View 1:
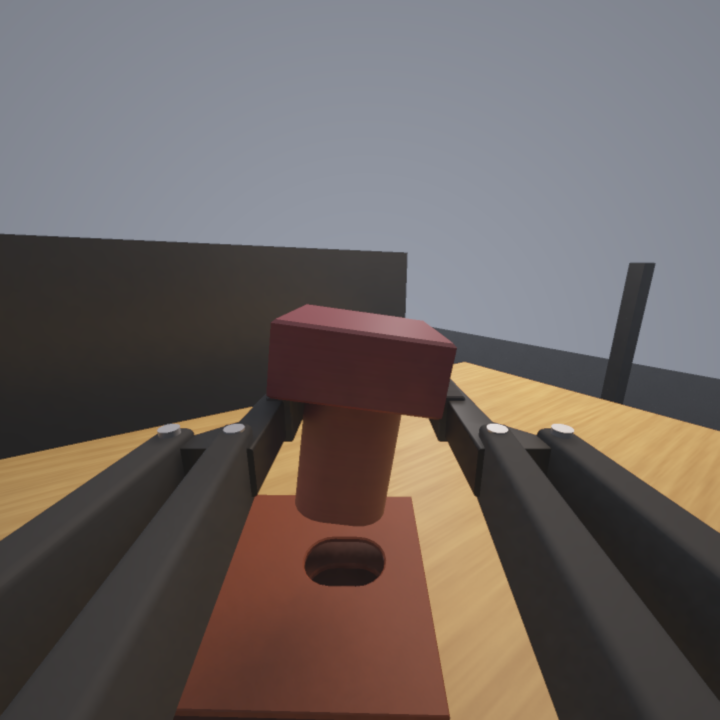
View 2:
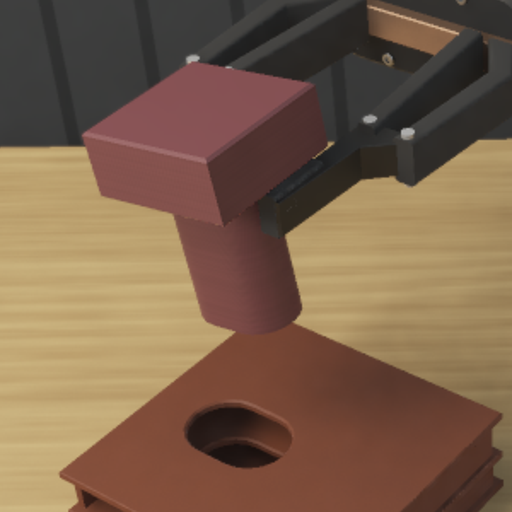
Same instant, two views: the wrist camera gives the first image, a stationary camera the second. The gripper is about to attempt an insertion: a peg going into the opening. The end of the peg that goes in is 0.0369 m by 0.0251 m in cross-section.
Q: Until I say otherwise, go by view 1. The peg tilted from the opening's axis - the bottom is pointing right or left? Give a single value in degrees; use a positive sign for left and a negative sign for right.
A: 8
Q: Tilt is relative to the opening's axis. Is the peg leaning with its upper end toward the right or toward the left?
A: Its upper end is leaning toward the right.
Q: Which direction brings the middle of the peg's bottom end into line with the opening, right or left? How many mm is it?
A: Right, 1.3 mm
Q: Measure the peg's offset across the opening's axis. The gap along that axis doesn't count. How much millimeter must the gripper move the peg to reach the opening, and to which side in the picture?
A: 1.3 mm to the right
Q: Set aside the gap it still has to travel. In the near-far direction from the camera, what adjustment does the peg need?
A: Move it farther from the camera.
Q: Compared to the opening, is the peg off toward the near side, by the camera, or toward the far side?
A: Toward the near side, 14.3 mm.
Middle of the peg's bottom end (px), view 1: (340, 502)
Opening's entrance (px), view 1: (344, 559)
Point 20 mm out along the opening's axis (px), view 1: (343, 525)
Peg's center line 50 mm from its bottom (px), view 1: (356, 388)
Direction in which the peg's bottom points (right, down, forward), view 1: [-0.14, 0.95, 0.27]
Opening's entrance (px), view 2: (238, 433)
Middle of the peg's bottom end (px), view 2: (251, 309)
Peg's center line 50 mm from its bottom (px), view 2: (217, 179)
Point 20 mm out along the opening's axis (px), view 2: (232, 389)
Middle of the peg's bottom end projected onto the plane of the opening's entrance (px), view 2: (265, 409)
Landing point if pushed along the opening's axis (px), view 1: (342, 586)
